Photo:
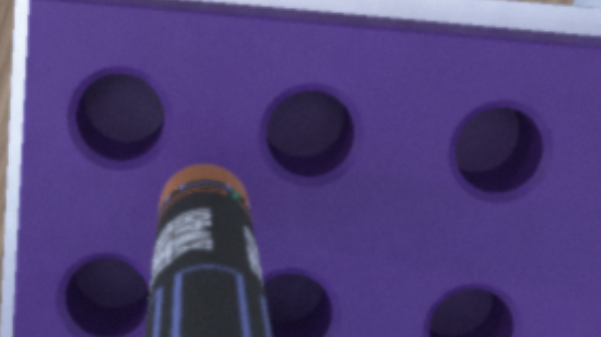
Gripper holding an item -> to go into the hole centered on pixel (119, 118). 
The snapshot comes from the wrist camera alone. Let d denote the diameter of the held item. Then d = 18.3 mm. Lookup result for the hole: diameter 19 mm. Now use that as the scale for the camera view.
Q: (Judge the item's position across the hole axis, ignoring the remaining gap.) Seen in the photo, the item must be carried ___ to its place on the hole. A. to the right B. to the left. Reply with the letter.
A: B

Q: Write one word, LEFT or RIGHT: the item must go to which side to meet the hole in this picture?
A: LEFT

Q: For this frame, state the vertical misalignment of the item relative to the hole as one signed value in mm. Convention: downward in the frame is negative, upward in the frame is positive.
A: -15.1 mm
